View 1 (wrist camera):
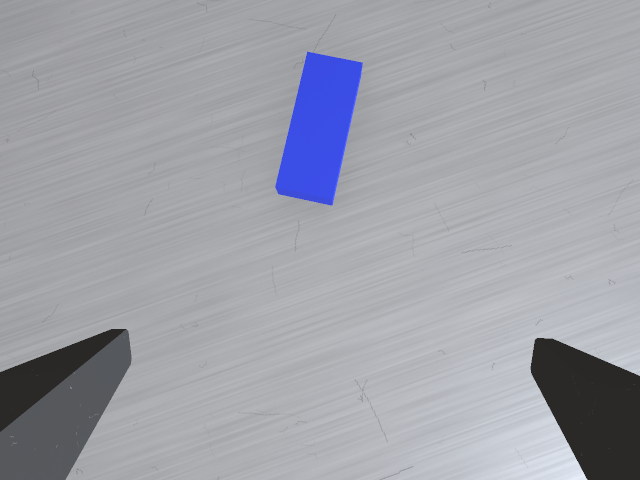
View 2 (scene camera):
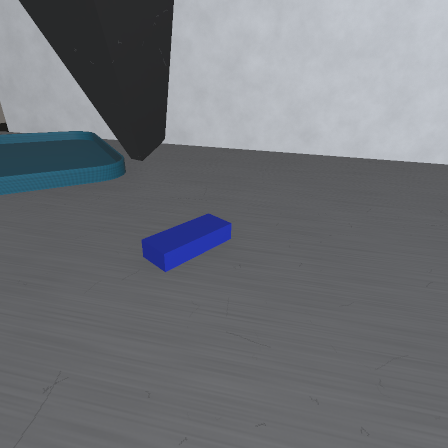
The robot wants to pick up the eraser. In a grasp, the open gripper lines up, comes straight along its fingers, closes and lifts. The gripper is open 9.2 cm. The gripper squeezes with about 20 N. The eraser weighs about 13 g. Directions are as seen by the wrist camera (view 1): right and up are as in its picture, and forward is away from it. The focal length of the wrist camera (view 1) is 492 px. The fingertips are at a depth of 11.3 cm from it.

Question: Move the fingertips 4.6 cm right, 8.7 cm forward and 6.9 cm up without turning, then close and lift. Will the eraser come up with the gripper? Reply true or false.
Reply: false
